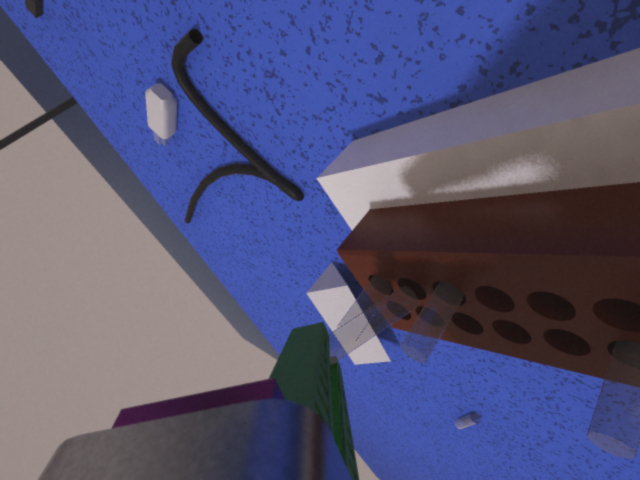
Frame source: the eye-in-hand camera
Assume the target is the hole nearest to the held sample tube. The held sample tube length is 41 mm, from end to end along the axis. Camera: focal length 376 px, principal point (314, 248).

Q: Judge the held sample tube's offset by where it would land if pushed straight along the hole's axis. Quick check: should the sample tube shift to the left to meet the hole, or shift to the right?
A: It should shift to the left.

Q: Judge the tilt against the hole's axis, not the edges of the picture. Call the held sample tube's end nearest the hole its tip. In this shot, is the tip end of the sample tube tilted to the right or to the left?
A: It's tilted to the right.
